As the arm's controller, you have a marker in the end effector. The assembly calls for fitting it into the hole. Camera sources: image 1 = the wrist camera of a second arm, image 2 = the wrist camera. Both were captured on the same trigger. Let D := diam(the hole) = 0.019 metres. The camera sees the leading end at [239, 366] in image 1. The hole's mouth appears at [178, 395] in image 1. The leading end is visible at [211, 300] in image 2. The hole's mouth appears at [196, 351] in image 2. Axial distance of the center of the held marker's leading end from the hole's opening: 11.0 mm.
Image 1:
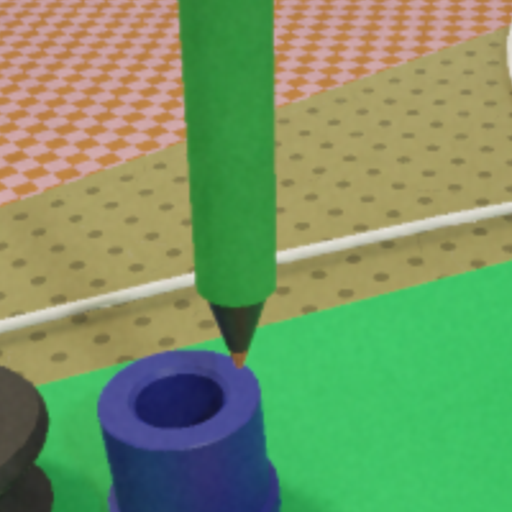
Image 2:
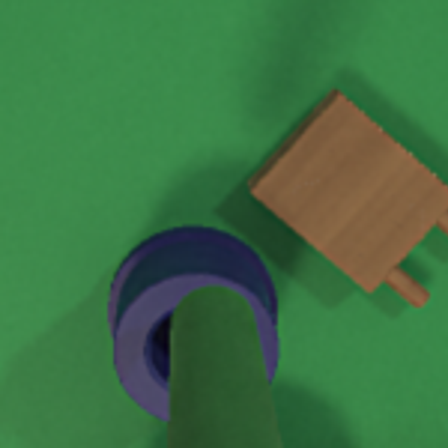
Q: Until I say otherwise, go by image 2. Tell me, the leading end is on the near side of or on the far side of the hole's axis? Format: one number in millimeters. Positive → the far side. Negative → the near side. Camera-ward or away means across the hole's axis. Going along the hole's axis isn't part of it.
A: -14.4

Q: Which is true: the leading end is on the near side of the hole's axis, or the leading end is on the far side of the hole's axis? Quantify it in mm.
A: near side, 14.4 mm

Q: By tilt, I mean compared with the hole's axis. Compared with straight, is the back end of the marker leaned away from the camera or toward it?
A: Toward the camera

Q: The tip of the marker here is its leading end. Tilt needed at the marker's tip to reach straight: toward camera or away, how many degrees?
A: Toward, 4°
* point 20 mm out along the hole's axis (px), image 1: [166, 316]
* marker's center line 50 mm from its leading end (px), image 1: [230, 132]
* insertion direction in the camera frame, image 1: [0.04, 0.76, 0.64]
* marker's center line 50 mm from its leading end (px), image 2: [217, 373]
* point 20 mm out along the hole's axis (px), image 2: [199, 385]
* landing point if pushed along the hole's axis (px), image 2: [209, 285]
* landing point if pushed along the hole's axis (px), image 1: [244, 408]
